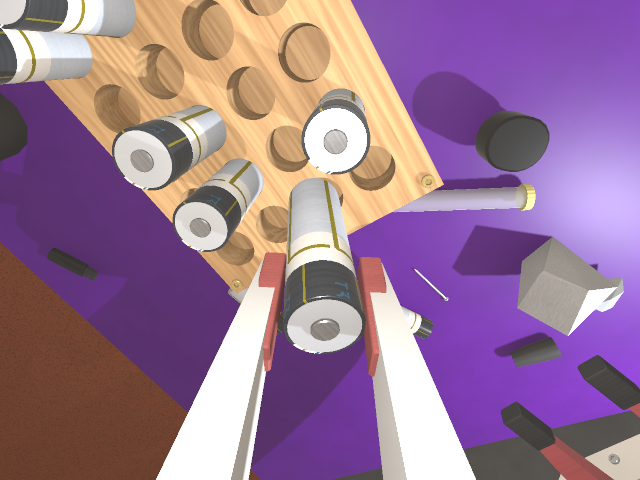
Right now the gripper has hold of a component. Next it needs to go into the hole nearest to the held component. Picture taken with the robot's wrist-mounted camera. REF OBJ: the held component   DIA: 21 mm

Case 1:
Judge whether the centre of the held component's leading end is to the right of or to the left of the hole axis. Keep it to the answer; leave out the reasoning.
left

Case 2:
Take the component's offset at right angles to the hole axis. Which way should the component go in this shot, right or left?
It should go right.

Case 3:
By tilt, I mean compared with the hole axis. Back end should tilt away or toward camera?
toward

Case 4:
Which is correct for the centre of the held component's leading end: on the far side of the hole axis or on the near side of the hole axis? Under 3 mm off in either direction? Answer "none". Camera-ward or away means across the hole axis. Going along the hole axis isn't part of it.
near side

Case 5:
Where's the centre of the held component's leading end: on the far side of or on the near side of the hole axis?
near side

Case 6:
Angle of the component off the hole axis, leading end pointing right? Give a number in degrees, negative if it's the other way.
-9

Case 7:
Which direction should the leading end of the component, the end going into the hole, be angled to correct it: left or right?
right
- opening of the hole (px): (321, 198)
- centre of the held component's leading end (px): (313, 200)
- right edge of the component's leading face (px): (337, 204)
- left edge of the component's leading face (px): (289, 196)
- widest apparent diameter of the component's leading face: 50 px
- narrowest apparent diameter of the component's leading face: 44 px
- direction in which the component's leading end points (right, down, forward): [-0.05, -0.55, 0.83]
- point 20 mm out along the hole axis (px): (317, 215)
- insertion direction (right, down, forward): [0.08, -0.47, 0.88]
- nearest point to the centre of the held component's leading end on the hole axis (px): (317, 217)
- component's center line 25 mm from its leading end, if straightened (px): (307, 226)
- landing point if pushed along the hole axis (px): (318, 183)
